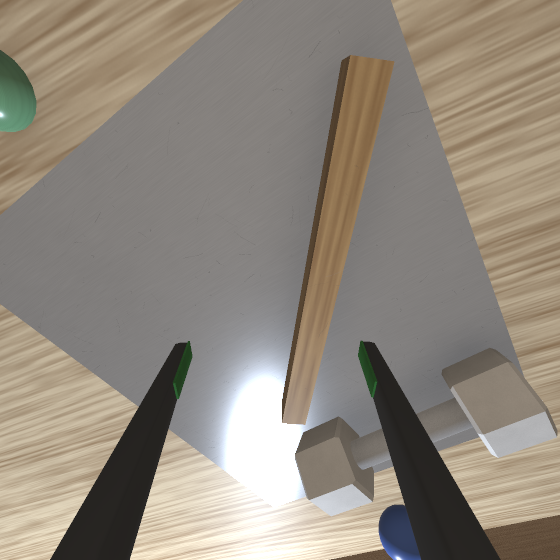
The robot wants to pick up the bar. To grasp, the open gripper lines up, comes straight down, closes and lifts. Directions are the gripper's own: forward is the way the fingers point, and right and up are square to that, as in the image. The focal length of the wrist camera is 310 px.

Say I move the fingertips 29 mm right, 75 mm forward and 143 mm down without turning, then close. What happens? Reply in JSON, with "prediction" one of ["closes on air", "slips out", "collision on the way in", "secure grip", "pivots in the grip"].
{"prediction": "secure grip"}

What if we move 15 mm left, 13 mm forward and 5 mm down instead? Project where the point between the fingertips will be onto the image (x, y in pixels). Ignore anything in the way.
[244, 338]

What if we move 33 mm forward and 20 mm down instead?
[274, 334]

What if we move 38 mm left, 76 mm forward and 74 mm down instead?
[226, 353]

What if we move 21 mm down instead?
[275, 380]
